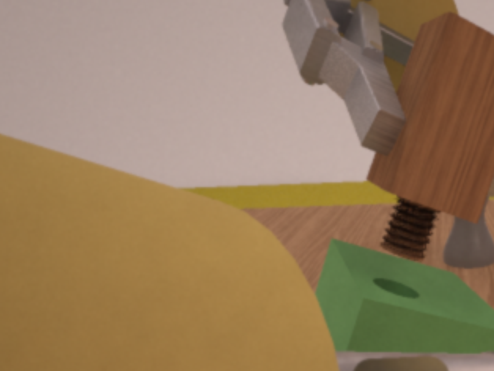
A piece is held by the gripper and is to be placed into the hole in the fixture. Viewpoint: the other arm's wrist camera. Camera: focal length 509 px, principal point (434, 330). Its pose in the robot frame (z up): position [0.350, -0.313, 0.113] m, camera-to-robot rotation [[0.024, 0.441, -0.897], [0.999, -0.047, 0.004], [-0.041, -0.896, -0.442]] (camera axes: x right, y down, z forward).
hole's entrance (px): (396, 288)
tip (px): (401, 253)
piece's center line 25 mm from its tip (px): (427, 179)
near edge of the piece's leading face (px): (400, 256)
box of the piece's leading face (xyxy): [380, 245, 421, 261]
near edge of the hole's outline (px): (394, 294)
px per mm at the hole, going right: 2.9

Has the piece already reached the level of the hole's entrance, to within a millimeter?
no
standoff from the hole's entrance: 12 mm
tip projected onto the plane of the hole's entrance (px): (389, 287)

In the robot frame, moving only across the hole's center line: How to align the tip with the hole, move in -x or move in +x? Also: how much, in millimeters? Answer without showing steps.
2 mm -x

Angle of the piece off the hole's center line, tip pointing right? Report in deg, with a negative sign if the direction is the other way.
-0.2

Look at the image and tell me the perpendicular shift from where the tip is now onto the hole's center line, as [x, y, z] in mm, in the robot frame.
[-1.5, 2.1, -1.1]

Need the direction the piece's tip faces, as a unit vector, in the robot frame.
[0.15, -0.39, -0.91]

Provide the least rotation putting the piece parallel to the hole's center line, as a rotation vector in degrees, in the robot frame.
[0, 2, -1]
